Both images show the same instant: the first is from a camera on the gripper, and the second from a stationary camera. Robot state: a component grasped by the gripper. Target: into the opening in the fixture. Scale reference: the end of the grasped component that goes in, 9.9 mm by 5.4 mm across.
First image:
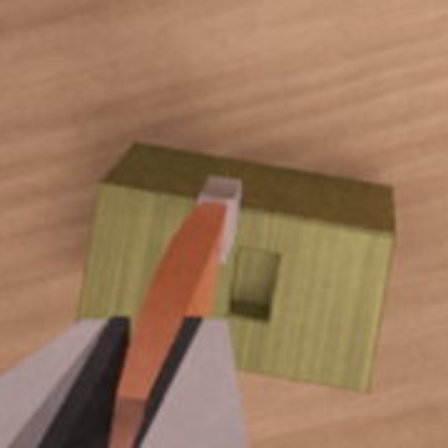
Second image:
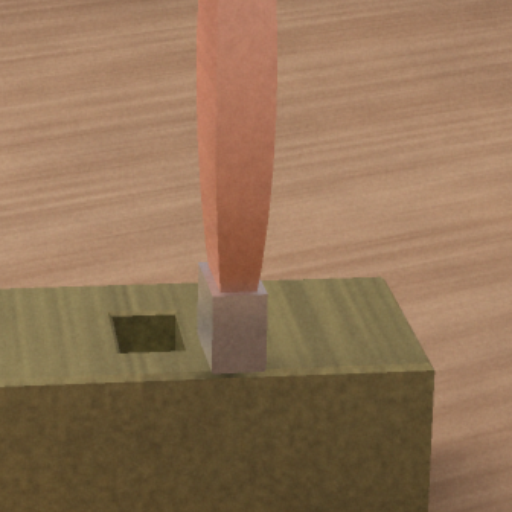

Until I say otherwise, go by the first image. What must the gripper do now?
Move the component 9 mm right and 12 mm away from the camera. Then guide it straight in.
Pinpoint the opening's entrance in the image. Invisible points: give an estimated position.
[252, 285]
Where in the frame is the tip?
[222, 206]
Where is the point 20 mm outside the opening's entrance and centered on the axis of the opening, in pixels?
[233, 358]
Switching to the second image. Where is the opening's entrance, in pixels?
[148, 330]
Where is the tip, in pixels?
[231, 355]
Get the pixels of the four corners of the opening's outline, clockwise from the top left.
[111, 312], [175, 310], [186, 349], [120, 351]
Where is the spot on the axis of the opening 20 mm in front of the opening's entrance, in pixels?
[148, 148]
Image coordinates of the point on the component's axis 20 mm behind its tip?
[234, 164]
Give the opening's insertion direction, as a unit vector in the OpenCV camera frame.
[-0.03, 0.94, 0.35]
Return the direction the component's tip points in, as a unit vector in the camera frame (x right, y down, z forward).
[-0.03, 0.94, 0.35]
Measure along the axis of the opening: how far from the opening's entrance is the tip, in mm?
2 mm
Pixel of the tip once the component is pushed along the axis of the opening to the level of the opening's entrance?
[230, 375]
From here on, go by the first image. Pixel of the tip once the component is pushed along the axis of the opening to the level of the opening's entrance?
[224, 201]
